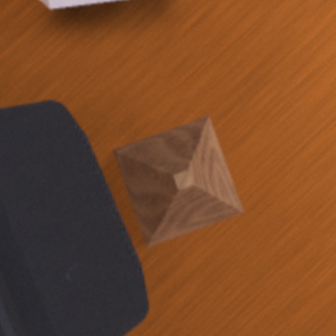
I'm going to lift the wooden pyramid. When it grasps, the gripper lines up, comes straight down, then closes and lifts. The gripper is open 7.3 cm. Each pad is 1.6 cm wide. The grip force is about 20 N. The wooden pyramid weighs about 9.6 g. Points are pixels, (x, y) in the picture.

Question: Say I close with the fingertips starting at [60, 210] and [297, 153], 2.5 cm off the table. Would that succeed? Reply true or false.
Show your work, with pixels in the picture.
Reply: Way in: clear.
The fingers overlap it by 1.2 cm from their tips.
Width at the pads: 1.4 cm
Once gripped, the pads press on it about 20° from head-on.
Weight: about 9.6 g
Center of mass: [179, 180], 0.0 cm horizontally from the middle of where it's gripped
The pads can hold that.
Answer: true
